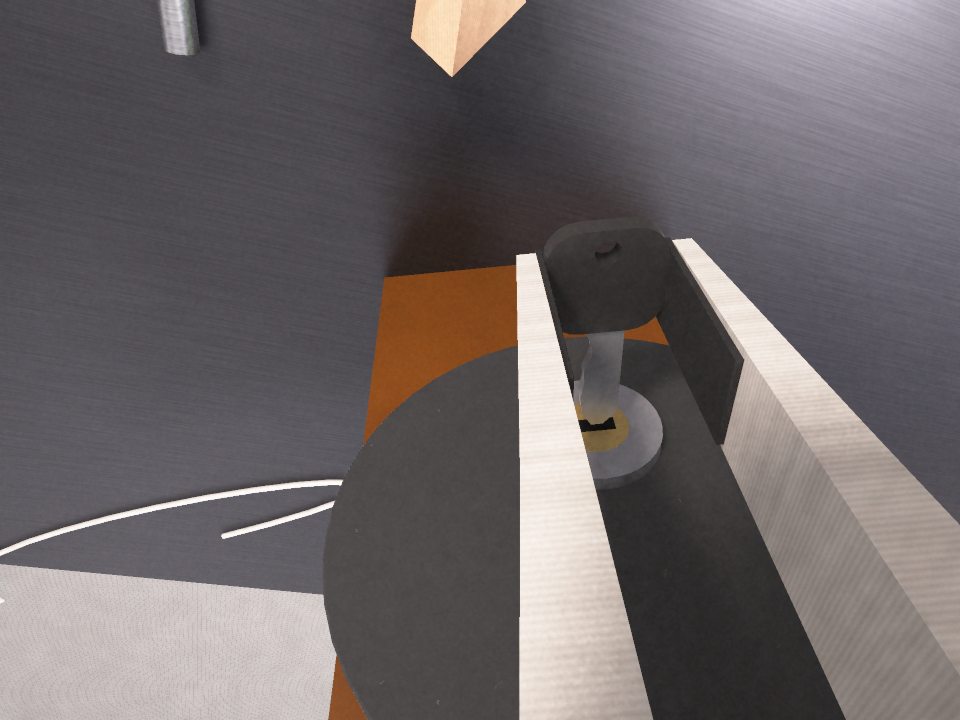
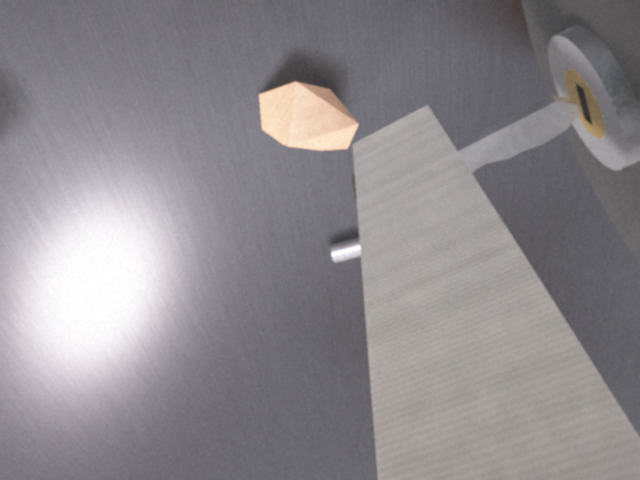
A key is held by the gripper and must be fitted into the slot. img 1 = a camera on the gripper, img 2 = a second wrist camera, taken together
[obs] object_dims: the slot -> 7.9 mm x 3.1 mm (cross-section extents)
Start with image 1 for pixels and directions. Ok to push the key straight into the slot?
Yes. It's lined up and straight, so guide it straight in.
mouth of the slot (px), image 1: [593, 425]
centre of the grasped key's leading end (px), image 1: [595, 419]
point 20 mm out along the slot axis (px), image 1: [598, 343]
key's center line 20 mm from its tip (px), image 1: [600, 337]
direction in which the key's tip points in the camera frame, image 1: [0.07, 0.75, 0.65]
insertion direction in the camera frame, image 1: [0.08, 0.76, 0.65]
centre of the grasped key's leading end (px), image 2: [575, 106]
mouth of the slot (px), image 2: [584, 104]
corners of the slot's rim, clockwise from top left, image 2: [575, 81], [583, 88], [593, 126], [584, 118]
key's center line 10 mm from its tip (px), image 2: [519, 134]
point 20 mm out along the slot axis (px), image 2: [474, 158]
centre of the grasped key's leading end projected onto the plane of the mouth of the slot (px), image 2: [583, 102]
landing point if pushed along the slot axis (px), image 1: [595, 424]
